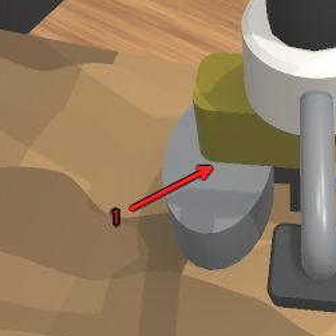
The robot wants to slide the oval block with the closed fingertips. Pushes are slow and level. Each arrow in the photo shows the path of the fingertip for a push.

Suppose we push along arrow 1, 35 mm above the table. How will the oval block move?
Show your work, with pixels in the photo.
The push goes from [131, 208] to [210, 168].
In the photo, it goes mostly right.
The center of mass is at [220, 176]. Projected to the push's height, it's at [219, 164].
The push's line passes through the center of mass.
Pushing right, through the center of mass, slides it with almost no turn.
Answer: It slides along with almost no turn.
